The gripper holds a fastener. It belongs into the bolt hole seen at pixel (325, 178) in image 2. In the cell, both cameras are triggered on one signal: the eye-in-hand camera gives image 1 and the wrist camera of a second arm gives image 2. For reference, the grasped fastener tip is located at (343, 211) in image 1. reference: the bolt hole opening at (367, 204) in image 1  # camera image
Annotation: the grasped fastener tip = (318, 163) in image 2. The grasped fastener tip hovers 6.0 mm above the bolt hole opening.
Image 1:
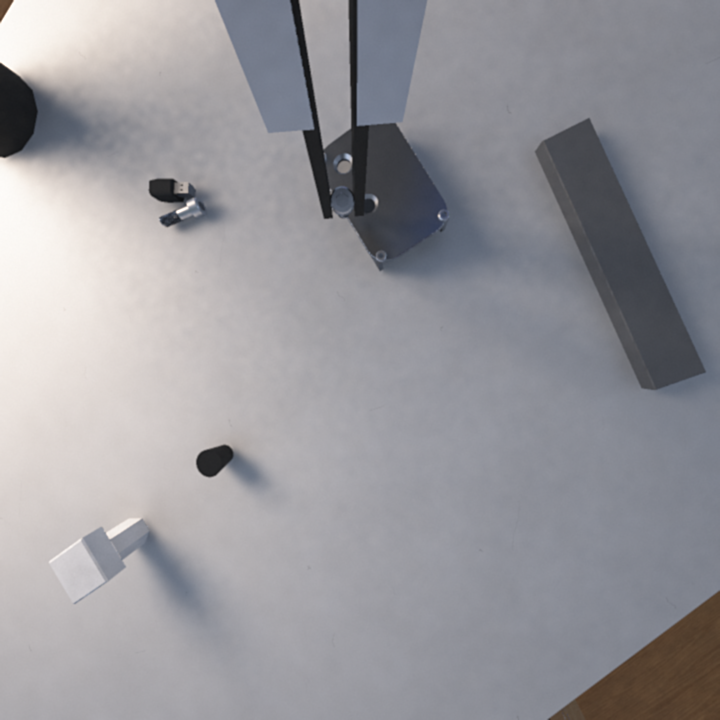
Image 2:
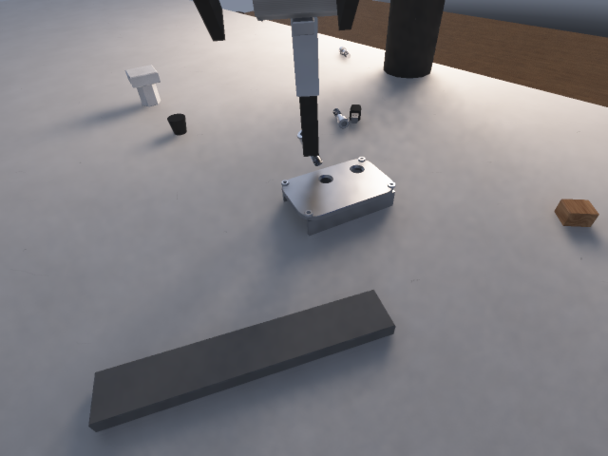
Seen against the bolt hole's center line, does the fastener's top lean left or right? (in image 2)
Left
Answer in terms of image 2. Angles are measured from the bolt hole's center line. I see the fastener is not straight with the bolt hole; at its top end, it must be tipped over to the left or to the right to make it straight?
It must be tipped to the right.
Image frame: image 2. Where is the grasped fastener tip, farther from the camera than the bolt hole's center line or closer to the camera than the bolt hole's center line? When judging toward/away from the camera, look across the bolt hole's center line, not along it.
Farther
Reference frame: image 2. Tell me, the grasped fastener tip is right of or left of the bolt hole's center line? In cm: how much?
Left, 0.6 cm
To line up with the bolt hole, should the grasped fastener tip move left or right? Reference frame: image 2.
Right
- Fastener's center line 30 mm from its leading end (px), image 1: (342, 201)
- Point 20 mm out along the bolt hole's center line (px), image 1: (364, 184)
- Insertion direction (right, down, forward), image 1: [0.13, -0.03, 0.99]
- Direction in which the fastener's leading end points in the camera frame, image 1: [-0.04, -0.36, 0.93]
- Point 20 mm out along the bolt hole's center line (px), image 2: (325, 158)
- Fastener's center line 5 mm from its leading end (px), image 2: (316, 159)
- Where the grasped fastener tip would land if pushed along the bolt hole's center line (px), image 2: (318, 169)
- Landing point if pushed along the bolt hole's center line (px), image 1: (345, 216)
